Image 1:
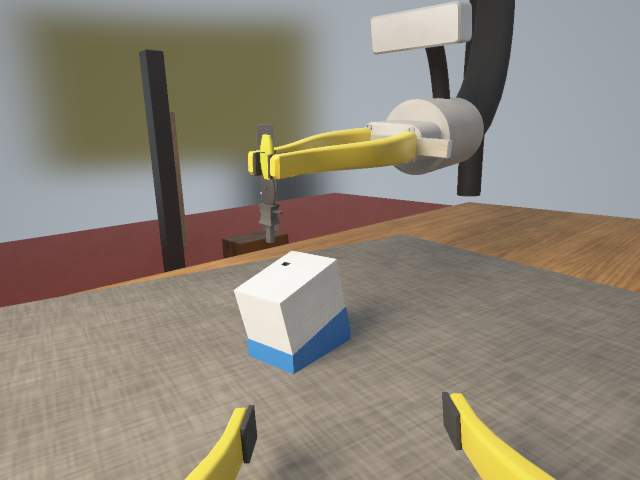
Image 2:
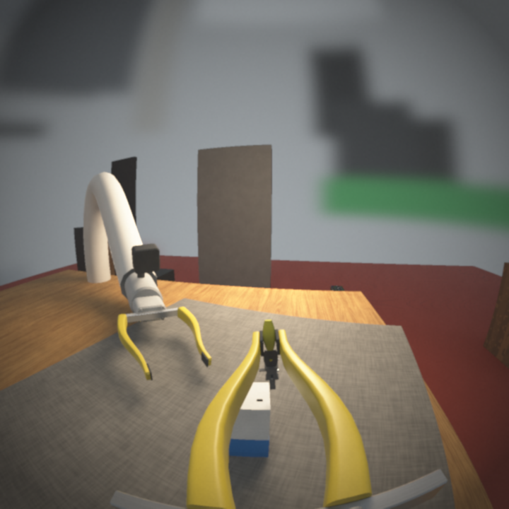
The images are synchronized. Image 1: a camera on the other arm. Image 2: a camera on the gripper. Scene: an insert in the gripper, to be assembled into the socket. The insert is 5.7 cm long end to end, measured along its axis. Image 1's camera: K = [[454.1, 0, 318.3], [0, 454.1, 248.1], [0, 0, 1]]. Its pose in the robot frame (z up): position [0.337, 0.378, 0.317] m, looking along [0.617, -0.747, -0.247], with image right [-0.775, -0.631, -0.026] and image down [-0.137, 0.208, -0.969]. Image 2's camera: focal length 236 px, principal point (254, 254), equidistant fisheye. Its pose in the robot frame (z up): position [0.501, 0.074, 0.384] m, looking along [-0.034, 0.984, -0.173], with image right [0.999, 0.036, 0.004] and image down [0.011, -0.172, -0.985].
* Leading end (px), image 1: (270, 242)
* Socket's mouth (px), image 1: (285, 264)
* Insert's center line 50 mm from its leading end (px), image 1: (267, 149)
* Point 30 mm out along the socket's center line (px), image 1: (273, 212)
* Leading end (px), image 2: (272, 388)
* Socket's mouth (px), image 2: (259, 400)
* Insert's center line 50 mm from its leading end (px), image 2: (268, 329)
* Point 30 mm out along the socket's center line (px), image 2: (260, 365)
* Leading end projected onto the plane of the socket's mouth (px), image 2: (272, 401)
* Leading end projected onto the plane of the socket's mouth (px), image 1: (274, 260)
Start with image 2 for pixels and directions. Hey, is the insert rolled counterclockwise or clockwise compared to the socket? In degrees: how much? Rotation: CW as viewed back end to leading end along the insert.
Unclear from this view: probably between 26 deg clockwise and 15 deg counterclockwise. I'd look again from closer, or from another side.
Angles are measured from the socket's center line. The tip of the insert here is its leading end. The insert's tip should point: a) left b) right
a
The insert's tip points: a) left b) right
b
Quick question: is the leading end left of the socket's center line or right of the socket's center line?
Right
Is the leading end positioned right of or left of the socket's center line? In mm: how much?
Right, 9.5 mm
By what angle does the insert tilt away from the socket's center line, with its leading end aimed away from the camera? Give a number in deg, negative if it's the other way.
11
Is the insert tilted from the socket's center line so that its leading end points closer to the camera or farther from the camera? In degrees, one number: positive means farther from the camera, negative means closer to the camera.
11
